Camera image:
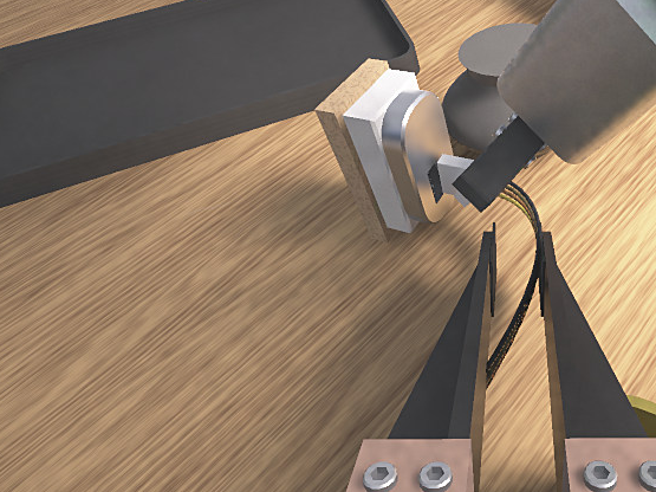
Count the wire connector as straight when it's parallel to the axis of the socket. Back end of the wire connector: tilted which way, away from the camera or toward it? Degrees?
Away from the camera, 6°

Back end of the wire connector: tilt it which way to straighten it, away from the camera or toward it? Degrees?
Toward the camera, 6°

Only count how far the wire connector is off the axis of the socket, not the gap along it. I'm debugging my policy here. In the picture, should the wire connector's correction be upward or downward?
Downward

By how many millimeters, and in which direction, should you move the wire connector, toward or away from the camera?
2.2 mm toward the camera

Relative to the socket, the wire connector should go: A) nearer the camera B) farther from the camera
A
